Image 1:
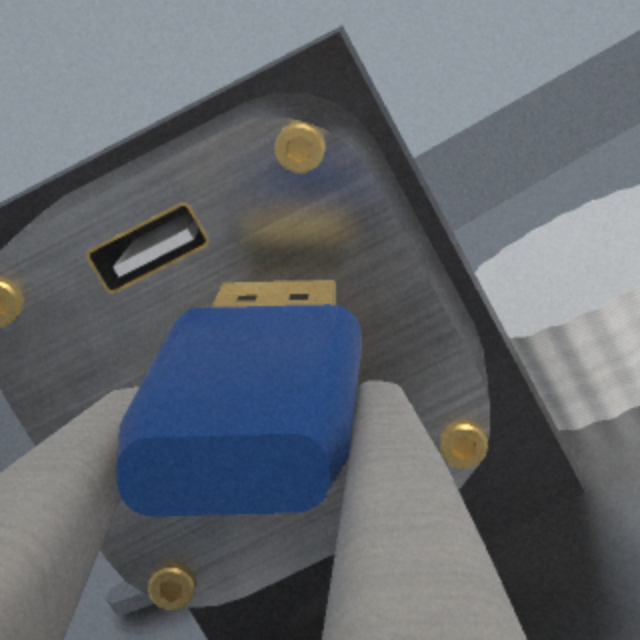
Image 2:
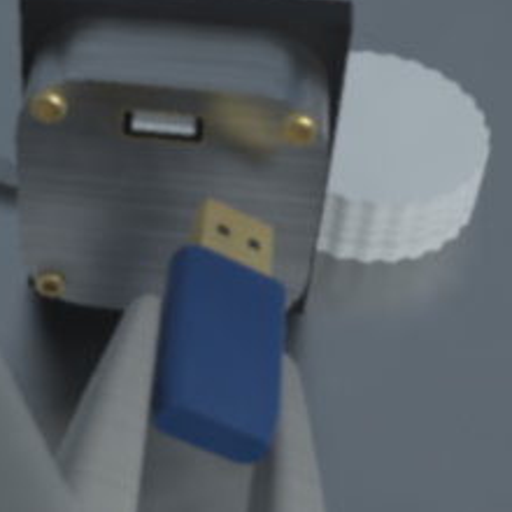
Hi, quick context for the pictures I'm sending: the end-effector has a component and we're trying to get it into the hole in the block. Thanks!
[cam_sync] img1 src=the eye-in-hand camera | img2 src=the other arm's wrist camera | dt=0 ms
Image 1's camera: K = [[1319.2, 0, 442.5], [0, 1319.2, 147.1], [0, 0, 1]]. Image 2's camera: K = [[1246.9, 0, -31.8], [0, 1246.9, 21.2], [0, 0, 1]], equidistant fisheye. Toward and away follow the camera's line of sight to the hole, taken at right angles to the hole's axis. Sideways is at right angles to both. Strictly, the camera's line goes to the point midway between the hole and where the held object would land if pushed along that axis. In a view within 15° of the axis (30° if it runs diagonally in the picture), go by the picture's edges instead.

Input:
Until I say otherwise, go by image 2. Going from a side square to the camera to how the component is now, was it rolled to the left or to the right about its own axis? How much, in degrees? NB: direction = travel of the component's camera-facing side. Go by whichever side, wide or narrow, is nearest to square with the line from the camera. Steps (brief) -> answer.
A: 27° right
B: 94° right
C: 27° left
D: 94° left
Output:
Across its tip, its midline runs from [199, 204] to [266, 235]
Square to the camera, that would run from [194, 217] to [272, 223]
So it's rolled about 27° to the right
=> A
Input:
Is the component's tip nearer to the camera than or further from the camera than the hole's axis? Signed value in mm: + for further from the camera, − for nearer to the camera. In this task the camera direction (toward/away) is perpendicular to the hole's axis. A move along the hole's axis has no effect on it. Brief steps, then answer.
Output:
Image 2: tip at [233, 220], hole at [163, 126]
Image 1: tip at [279, 300], hole at [147, 248]
Let g be the gap along the axis, d the offset away from image 2's camera, and s the offset to the right in image 2
s ≈ 12.5 mm
In image 2 it looks 12.5 mm out along the axis: 0.64 g + 0.77 d - 0.04 s = 12.5
In image 1 it looks 14.5 mm across the axis (right is positive): 0.88 d + 0.47 s = 14.5
Solving: g = 8.5 mm, d = 9.8 mm
=> 9.8
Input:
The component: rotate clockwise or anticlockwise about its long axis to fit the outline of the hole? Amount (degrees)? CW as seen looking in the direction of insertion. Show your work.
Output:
Across its tip, its midline runs from [199, 204] to [266, 235]
Matched to the hole, that would run from [194, 216] to [272, 223]
So it's rolled about 26° clockwise
=> Anticlockwise, 26°
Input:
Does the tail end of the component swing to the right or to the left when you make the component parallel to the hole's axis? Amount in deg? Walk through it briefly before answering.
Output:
Tip at [233, 220]
30 mm back along its center line: [218, 370]
If it were straight, that would be at [218, 370]
The difference has a component of 0.2 px to the right
At about 7.32 px/mm, that's 0.2 / 7.32 = 0.0 mm
Its tail end leans asin(0.0 / 30) = 0° that way
=> 0°
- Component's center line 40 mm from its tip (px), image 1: [225, 468]
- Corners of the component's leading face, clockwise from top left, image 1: [221, 282], [335, 279], [337, 319], [224, 322]
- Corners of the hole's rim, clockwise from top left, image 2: [123, 110], [204, 117], [202, 143], [122, 135]
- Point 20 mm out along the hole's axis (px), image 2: [148, 215]
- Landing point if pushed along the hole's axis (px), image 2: [236, 183]
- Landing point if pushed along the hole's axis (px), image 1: [287, 276]
